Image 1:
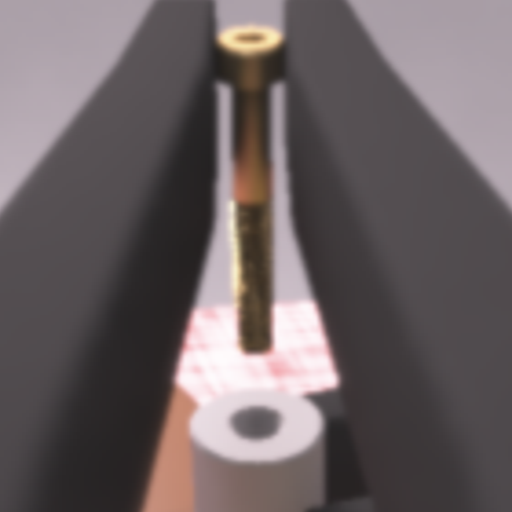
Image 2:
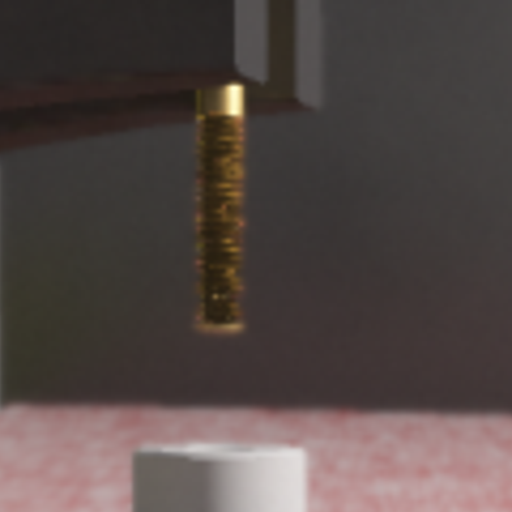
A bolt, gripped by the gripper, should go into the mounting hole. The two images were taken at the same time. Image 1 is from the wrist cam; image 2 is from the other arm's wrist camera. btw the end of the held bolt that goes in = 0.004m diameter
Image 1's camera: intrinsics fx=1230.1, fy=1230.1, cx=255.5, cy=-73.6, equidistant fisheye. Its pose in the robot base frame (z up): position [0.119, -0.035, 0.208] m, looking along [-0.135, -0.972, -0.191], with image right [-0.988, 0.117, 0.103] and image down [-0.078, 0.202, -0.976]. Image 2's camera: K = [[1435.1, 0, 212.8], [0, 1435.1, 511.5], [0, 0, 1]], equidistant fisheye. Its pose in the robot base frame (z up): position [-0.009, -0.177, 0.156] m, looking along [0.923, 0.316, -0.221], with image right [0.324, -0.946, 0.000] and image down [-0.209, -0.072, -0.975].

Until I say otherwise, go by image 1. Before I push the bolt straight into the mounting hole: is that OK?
Yes. It's lined up and straight, so slide it straight in.
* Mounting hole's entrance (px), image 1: [257, 422]
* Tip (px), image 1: [255, 347]
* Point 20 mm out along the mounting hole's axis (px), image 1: [254, 257]
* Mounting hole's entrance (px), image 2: [218, 448]
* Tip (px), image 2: [218, 329]
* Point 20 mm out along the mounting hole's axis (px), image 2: [219, 200]
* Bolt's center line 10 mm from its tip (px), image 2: [219, 205]
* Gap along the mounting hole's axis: 9.6 mm
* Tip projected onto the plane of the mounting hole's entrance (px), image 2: [218, 448]
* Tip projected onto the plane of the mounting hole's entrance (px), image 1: [257, 422]
